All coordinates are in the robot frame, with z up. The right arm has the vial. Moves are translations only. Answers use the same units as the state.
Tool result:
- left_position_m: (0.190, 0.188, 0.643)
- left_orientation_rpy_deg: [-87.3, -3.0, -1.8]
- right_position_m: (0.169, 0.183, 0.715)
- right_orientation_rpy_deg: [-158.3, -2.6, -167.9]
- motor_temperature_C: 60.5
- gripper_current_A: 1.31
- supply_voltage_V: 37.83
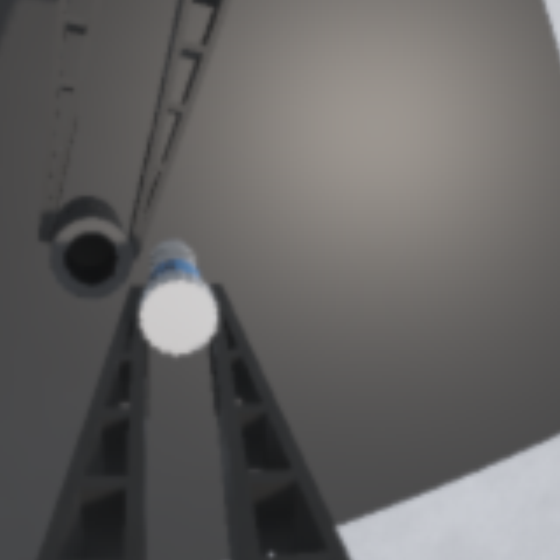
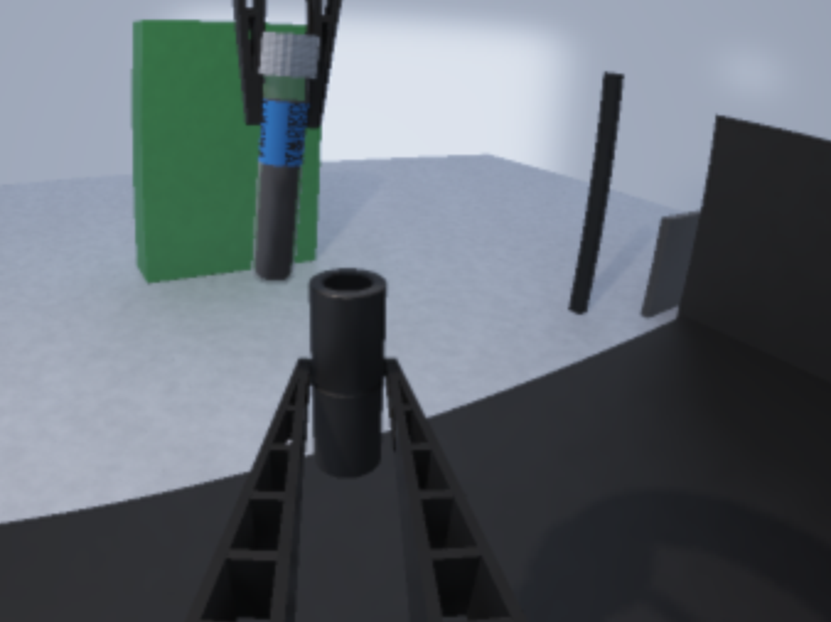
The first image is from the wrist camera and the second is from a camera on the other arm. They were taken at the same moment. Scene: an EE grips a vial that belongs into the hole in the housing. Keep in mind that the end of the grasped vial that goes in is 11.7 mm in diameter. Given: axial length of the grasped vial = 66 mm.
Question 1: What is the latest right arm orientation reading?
[-158.3, -2.6, -167.9]

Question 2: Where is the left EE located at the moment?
(0.190, 0.188, 0.643)
